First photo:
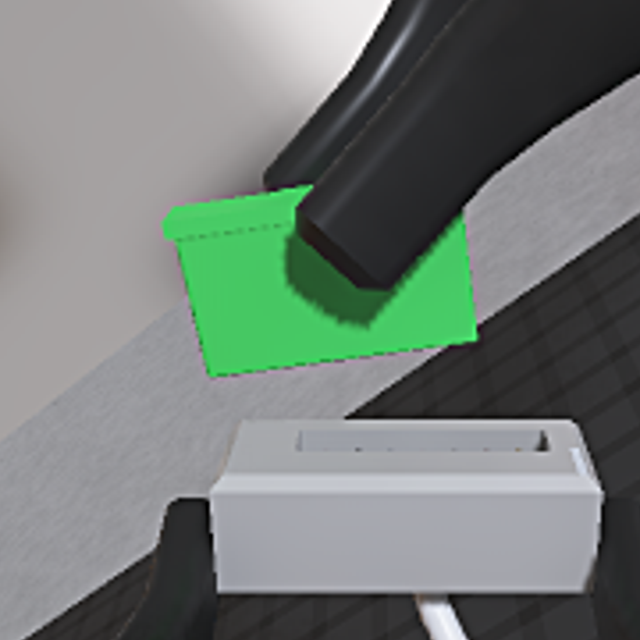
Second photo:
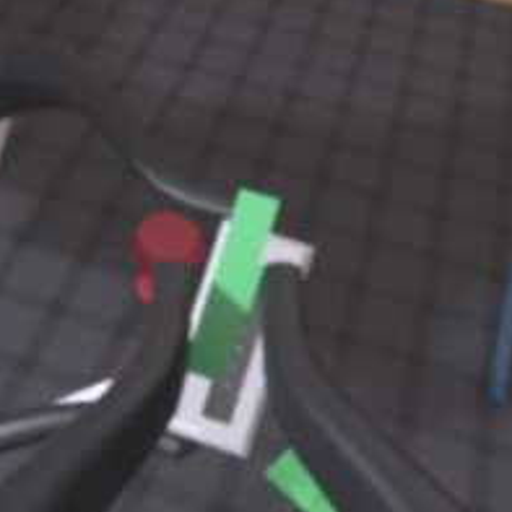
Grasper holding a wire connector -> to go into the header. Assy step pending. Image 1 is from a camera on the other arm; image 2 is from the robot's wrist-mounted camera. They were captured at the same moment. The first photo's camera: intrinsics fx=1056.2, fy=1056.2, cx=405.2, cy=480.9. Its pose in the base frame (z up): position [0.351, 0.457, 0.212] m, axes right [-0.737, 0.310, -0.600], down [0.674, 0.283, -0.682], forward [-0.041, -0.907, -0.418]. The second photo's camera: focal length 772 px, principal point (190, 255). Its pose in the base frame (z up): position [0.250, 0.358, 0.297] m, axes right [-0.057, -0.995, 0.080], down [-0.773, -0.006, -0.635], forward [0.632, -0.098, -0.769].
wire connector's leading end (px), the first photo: (343, 351)
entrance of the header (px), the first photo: (422, 440)
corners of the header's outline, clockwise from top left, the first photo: (299, 429), (544, 429), (551, 451), (294, 451)
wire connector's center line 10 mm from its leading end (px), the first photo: (328, 270)
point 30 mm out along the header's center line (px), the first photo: (424, 209)
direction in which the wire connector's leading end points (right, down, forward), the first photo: [0.14, 0.87, 0.46]
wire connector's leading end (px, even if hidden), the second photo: (229, 299)
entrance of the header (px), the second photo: (239, 349)
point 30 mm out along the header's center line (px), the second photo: (241, 360)
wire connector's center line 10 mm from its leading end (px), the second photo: (230, 291)
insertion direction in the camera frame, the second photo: [0.05, 0.05, 1.00]
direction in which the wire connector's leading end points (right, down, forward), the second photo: [0.03, 0.19, 0.98]
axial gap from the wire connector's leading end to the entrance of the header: 14 mm
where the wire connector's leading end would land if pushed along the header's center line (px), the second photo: (229, 298)
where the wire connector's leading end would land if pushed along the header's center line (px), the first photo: (346, 457)
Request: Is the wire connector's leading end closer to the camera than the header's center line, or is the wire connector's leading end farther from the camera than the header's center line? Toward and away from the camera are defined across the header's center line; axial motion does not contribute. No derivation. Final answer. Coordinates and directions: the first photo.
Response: closer
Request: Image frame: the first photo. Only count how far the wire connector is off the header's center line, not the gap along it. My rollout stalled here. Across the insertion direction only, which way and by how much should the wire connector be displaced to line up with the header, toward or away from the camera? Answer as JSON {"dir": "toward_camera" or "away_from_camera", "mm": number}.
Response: {"dir": "away_from_camera", "mm": 5}
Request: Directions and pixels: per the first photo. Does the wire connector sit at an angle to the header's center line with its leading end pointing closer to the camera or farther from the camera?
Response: farther
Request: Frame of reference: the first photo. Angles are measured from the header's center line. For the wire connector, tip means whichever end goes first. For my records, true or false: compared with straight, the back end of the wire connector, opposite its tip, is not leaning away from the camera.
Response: True
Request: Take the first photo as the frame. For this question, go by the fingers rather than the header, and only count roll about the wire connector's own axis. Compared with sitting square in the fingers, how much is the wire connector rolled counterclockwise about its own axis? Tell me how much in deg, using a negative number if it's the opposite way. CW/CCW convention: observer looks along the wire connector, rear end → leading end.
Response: -17
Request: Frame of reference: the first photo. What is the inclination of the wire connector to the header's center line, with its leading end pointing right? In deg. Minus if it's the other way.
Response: 8
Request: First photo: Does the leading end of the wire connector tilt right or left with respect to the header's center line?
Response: right
